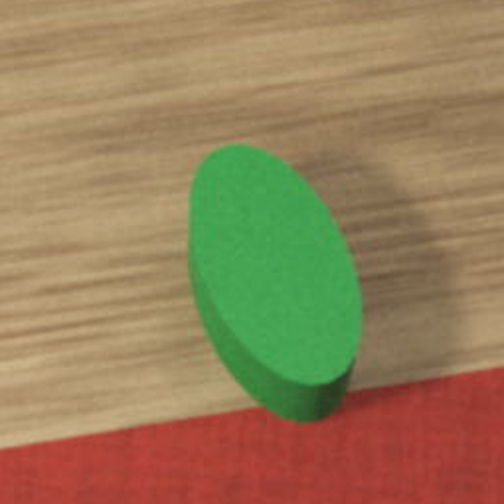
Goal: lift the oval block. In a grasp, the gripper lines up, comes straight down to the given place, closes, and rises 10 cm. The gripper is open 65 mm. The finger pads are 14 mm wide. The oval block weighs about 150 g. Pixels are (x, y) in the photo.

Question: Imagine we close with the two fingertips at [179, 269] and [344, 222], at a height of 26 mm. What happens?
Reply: It's held firmly, and lifts cleanly.
